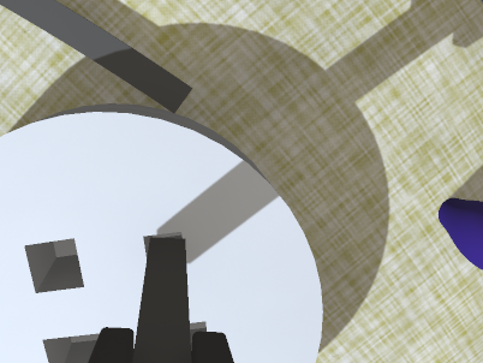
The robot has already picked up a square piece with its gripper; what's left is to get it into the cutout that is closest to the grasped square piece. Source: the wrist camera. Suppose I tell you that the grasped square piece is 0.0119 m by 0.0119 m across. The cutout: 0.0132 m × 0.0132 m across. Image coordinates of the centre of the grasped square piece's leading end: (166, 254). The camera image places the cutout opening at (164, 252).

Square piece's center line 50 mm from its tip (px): (163, 320)
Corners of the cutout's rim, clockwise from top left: (143, 236), (181, 231), (186, 267), (148, 272)
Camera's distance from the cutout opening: 18.7 cm
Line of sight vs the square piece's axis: 20 deg
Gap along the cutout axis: 0.27 cm
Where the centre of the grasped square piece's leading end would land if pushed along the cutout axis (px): (167, 251)
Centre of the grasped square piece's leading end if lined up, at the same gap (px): (164, 254)

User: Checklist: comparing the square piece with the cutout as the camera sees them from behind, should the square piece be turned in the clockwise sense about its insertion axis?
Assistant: No
